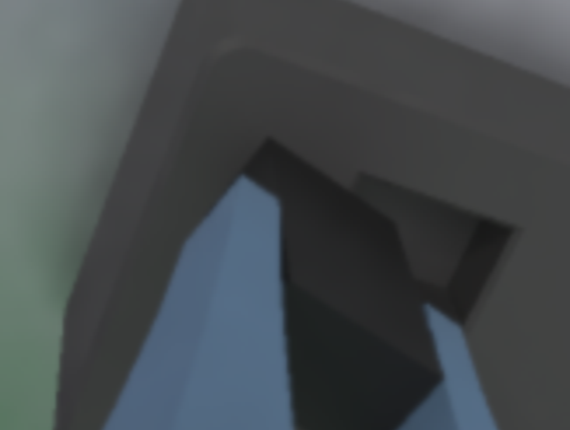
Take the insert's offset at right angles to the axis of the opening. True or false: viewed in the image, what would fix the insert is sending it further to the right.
True
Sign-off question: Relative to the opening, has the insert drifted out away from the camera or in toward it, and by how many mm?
In toward the camera, 14.2 mm
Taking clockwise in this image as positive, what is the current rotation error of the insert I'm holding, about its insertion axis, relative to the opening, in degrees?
+15°
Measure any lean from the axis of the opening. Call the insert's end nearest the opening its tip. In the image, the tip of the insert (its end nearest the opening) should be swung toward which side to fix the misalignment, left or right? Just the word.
left
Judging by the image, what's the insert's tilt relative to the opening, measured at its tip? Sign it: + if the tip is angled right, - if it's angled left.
2°
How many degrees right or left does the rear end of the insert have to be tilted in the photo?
2° right.
